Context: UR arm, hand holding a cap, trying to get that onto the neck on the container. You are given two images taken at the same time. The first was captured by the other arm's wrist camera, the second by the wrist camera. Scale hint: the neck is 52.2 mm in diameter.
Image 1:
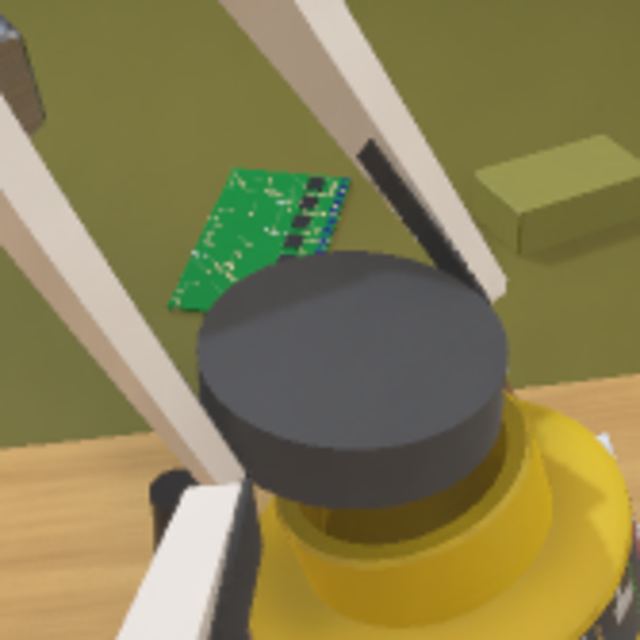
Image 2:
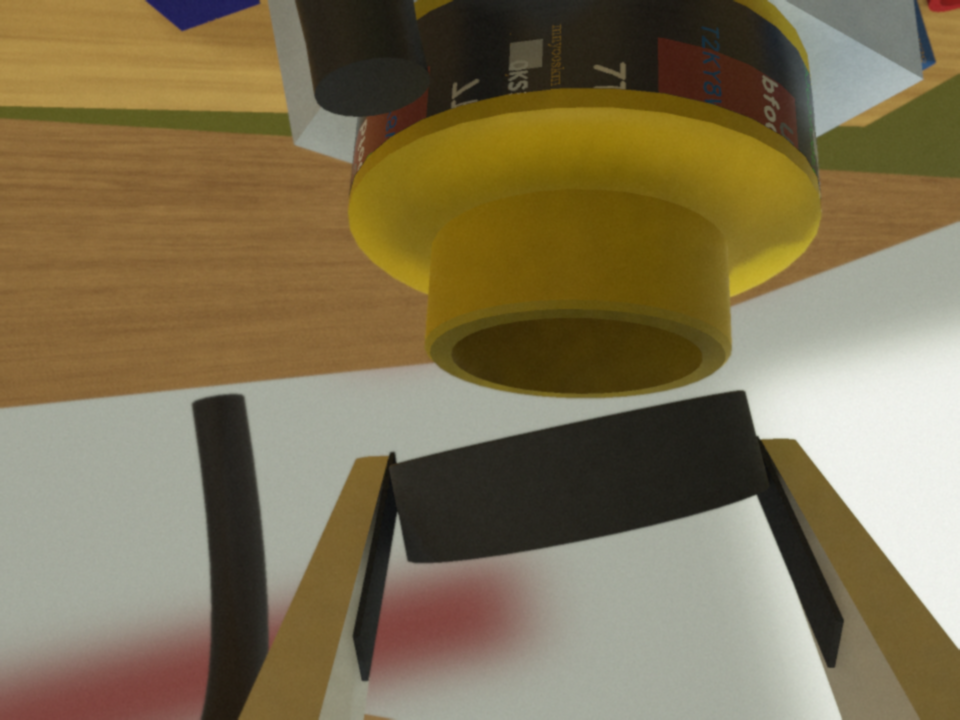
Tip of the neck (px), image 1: [399, 460]
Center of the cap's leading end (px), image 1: [351, 402]
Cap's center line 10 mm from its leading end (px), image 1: [352, 361]
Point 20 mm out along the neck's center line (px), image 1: [369, 384]
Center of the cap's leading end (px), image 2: [563, 429]
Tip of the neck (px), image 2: [574, 361]
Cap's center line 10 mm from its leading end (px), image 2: [577, 490]
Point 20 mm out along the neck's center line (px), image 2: [572, 476]
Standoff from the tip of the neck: 0.0136 m
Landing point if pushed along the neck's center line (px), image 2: [565, 349]
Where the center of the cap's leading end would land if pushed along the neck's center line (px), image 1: [371, 452]
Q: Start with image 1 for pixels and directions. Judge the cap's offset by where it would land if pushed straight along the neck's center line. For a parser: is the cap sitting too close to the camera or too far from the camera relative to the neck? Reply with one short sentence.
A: It is too far from the camera.
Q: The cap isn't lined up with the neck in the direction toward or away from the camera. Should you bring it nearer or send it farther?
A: Nearer
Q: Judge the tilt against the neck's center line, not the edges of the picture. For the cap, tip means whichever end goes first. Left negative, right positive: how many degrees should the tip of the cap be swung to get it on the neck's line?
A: 17°
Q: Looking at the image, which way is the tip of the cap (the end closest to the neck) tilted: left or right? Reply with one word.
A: left
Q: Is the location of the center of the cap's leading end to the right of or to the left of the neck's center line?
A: Left
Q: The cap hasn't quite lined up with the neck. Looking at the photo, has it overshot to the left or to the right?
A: It has overshot to the left.
